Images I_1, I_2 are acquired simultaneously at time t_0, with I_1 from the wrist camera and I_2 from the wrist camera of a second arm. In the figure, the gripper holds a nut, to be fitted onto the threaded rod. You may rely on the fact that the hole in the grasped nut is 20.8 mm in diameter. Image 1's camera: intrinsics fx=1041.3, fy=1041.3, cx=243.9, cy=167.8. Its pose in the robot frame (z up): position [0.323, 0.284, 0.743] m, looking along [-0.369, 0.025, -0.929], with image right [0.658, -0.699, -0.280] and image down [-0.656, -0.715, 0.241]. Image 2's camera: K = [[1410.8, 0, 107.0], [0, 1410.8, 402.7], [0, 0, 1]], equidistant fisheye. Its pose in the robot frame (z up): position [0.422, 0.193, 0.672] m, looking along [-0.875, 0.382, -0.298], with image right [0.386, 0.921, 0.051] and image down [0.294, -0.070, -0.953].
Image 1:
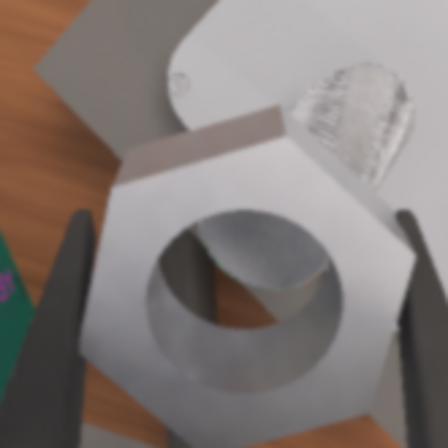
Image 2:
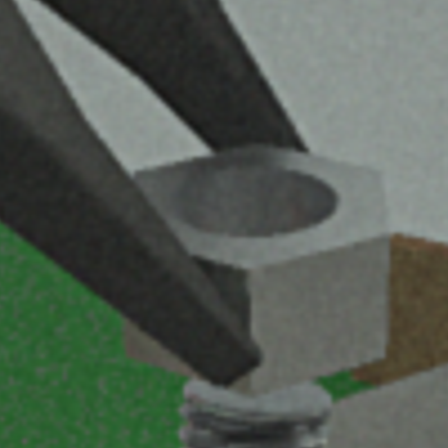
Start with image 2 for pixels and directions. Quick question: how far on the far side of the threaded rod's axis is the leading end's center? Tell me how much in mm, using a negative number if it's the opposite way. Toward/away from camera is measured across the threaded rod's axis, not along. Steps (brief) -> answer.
Image 2: leading end at [257, 321], threaded rod at [258, 390]
Image 1: leading end at [243, 250], threaded rod at [267, 221]
Let g be the gap along the axis, d the offset away from image 2's camera, and s the offset to the right in image 2
s ≈ -0.8 mm
In image 2 it looks 8.7 mm out along the axis: 0.96 g + 0.28 d = 8.7
In image 1 it looks 4.5 mm out along the axis: 0.39 g + 0.77 d - 0.51 s = 4.5
Solving: g = 8.8 mm, d = 0.8 mm
Answer: 0.8

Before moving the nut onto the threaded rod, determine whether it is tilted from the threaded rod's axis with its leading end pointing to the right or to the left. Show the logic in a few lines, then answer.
Leading end at [257, 321]
10 mm back along its center line: [255, 251]
If it were straight, that would be at [263, 244]
The difference has a component of 7.0 px to the left
At about 7.97 px/mm, that's 7.0 / 7.97 = 0.9 mm
Its tail end leans asin(0.9 / 10) = 5° that way, so its leading end points to the right
Answer: right

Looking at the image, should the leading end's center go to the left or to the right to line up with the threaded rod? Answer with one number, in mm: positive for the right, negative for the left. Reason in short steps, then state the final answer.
Leading end at [257, 321], threaded rod at [258, 390]
Gap along the axis ≈ 8.8 mm
Pushed straight on, it lands at [252, 387]
Its miss has a component of 6.2 px to the left
Scale that way ≈ 7.73 px/mm
Offset = 6.2 / 7.73 = 0.8 mm
Answer: 0.8

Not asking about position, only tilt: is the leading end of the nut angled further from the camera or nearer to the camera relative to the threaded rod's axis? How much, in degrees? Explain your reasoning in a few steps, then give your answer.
If it were straight, the nut would be seen about 76° from end-on
It's seen about 61° from end-on
Its tail end leans 76 - 61 = 15° nearer to the camera, so its leading end points further from the camera
Answer: 15 degrees further
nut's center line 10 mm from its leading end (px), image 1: [244, 280]
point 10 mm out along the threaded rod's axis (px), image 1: [245, 245]
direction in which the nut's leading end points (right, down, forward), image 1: [-0.01, -0.26, 0.97]
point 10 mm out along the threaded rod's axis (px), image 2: [264, 314]
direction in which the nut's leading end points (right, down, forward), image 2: [0.07, 0.84, 0.54]
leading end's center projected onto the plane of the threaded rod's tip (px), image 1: [262, 228]

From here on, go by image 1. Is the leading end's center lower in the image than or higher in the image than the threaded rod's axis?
lower
